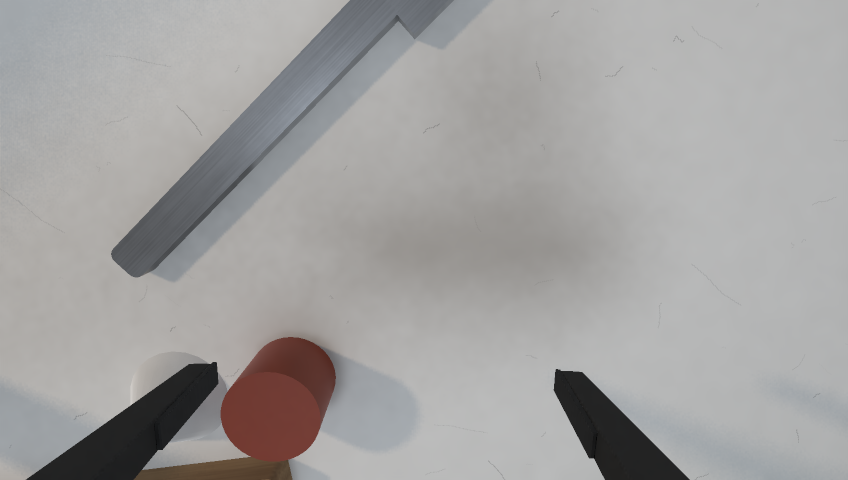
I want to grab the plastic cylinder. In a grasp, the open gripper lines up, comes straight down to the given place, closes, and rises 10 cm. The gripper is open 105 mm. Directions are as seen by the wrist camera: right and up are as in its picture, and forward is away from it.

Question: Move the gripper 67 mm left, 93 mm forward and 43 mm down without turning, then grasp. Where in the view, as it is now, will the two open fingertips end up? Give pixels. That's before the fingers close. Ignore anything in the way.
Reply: (166, 404) and (371, 409)

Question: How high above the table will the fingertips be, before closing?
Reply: 38 mm

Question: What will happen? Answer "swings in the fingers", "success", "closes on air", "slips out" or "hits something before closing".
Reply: success

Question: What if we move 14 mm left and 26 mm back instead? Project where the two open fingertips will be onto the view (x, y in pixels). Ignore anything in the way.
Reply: (117, 401) and (527, 409)

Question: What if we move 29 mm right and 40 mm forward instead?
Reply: (335, 343) and (598, 349)

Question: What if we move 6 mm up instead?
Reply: (218, 354) and (554, 361)

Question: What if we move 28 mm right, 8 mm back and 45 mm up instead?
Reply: (302, 227) and (656, 235)

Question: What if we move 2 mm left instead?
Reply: (213, 372) and (549, 379)

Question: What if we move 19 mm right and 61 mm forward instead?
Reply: (321, 333) and (558, 338)

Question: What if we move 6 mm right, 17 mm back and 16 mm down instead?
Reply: (212, 447) and (593, 455)

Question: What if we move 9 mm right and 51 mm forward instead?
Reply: (292, 338) and (542, 343)
